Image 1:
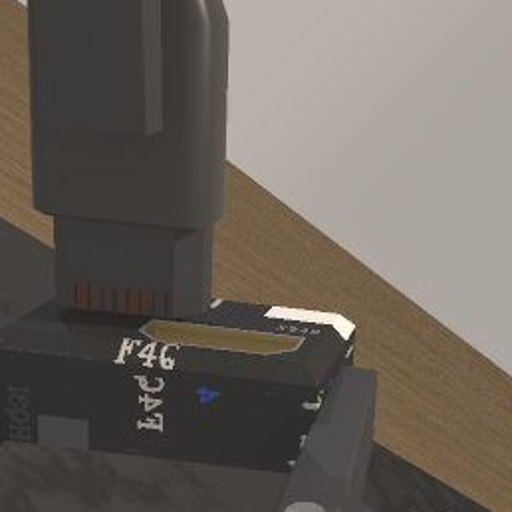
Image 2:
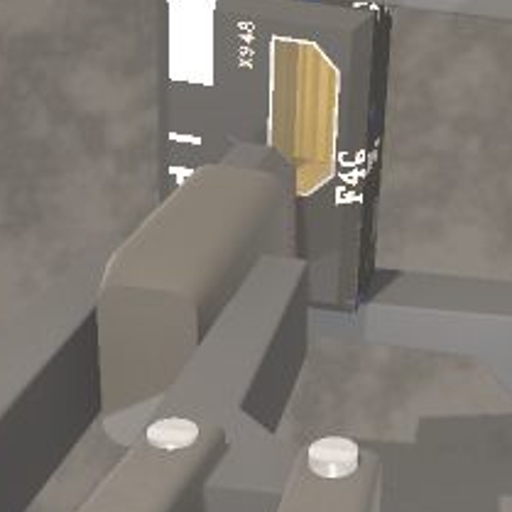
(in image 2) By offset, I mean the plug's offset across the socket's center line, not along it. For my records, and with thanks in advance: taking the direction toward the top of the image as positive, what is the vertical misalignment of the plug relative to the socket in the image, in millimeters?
-13.7 mm
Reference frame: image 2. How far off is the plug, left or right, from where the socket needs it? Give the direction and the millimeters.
6.1 mm left
